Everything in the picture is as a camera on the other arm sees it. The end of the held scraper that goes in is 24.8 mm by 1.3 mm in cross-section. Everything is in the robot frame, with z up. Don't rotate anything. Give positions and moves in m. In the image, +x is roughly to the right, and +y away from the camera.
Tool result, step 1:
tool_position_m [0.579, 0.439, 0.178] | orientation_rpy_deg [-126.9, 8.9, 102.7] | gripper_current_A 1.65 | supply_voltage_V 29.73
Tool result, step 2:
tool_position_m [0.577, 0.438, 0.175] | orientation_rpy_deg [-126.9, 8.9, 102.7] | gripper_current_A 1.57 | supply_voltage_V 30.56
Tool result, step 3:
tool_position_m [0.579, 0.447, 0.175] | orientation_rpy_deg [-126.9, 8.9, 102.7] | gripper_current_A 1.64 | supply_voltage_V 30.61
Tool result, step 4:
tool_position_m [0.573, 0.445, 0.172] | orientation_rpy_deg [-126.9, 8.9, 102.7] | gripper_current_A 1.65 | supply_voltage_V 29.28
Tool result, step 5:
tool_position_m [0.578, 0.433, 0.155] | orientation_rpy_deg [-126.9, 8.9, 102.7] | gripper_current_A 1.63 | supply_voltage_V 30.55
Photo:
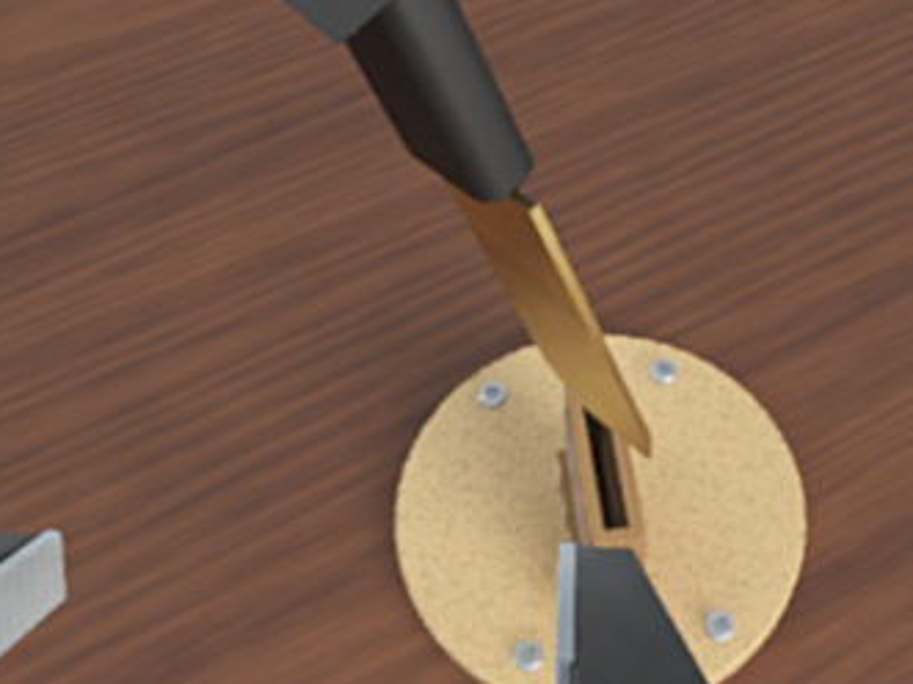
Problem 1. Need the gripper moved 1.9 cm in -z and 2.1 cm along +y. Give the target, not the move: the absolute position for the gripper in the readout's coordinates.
[0.578, 0.454, 0.136]
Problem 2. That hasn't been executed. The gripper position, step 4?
[0.573, 0.445, 0.172]
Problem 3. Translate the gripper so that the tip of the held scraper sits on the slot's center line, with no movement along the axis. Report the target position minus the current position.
[-0.002, 0.009, 0.000]
